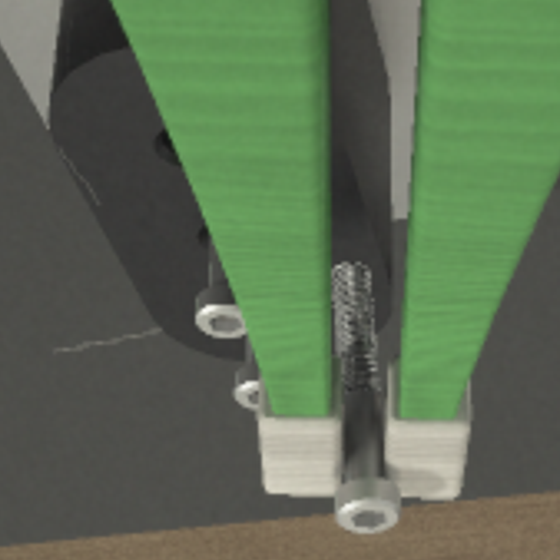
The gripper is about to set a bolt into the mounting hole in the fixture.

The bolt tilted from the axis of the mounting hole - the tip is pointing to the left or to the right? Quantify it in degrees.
3° left
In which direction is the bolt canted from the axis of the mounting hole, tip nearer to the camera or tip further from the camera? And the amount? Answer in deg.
4° further
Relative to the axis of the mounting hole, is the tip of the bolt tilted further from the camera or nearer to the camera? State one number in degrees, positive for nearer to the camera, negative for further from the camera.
-4
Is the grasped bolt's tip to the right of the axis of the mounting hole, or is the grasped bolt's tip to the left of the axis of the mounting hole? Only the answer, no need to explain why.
Right
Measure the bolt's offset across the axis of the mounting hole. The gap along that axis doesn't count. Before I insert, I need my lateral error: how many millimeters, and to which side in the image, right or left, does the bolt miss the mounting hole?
16.5 mm, right
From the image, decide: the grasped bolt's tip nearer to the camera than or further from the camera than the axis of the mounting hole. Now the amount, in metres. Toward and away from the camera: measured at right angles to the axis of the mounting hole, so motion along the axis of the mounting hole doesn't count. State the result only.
0.0141 m further
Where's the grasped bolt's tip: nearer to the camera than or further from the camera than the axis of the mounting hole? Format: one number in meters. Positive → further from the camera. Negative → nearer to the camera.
0.0141
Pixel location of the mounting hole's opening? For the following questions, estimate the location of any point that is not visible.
(188, 146)
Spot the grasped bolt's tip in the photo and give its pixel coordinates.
(350, 272)
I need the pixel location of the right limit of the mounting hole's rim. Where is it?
(214, 147)
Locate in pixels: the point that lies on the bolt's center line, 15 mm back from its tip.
(359, 394)
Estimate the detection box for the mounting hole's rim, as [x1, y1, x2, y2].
[161, 129, 214, 162]
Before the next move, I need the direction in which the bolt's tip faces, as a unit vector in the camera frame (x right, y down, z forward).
[-0.06, -0.83, 0.55]
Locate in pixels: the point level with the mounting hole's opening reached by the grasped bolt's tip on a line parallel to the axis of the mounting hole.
(350, 237)
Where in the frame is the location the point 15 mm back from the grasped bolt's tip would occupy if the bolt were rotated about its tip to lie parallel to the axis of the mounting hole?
(350, 399)
